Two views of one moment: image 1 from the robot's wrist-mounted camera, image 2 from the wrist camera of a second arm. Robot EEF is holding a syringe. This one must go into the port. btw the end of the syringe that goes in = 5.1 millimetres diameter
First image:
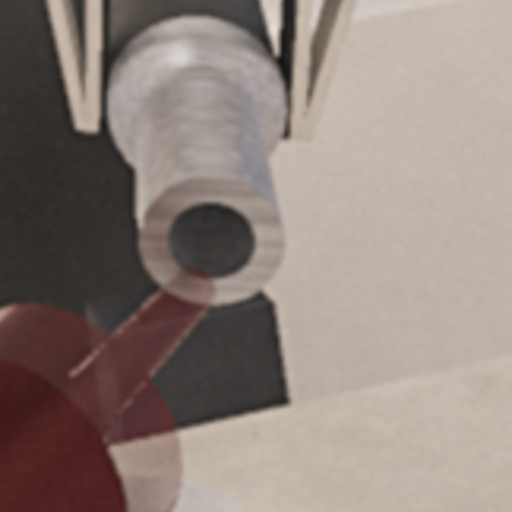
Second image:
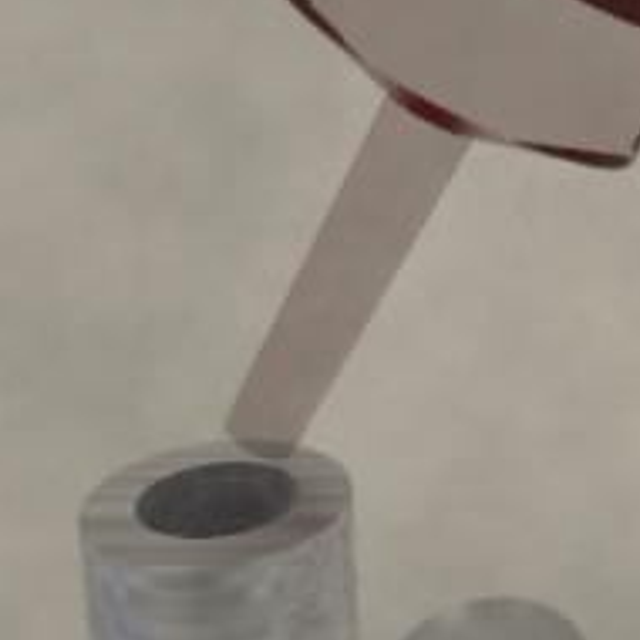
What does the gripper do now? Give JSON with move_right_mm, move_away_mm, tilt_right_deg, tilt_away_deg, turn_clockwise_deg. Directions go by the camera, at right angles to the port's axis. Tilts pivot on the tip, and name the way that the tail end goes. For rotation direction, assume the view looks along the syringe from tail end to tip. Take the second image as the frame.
{"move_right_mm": -2.3, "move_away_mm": -3.6, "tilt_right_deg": -28, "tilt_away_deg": 9, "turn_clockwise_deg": 0}
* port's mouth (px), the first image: [211, 241]
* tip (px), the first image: [196, 286]
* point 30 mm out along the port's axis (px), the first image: [236, 456]
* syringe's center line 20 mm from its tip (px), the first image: [94, 395]
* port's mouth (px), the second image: [218, 498]
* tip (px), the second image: [258, 436]
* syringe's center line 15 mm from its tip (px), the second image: [379, 211]
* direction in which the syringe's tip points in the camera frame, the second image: [-0.48, 0.85, 0.22]
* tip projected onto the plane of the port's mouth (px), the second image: [260, 463]
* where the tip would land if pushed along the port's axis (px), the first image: [196, 277]
